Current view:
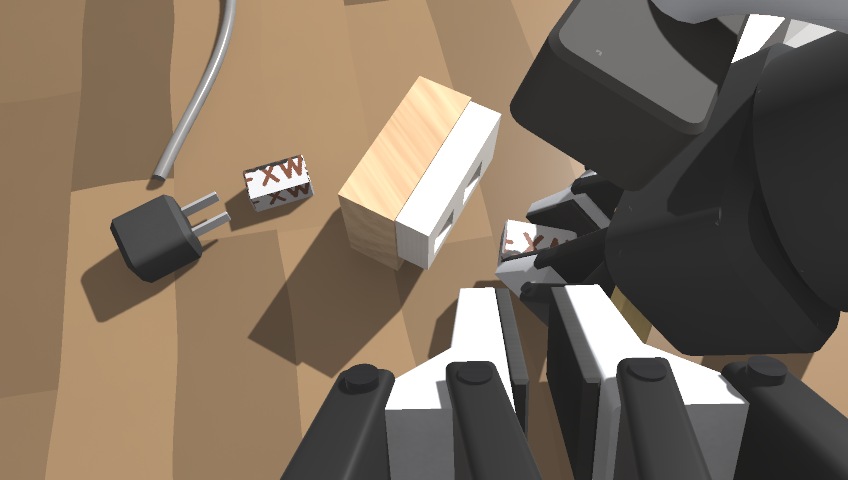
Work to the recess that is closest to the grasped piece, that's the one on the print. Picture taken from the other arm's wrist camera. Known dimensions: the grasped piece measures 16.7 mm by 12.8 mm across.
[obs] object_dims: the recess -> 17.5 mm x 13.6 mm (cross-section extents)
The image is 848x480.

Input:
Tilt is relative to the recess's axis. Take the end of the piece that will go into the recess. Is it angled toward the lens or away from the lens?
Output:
Toward the lens
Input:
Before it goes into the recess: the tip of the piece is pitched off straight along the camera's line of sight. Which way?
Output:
Toward the lens
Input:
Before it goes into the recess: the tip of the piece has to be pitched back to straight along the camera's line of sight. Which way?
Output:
Away from the lens
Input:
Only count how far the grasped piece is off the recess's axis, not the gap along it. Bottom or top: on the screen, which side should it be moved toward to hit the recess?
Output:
bottom
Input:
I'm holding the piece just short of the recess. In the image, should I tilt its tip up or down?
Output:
Up
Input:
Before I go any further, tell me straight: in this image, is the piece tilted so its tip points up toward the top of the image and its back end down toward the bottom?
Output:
No
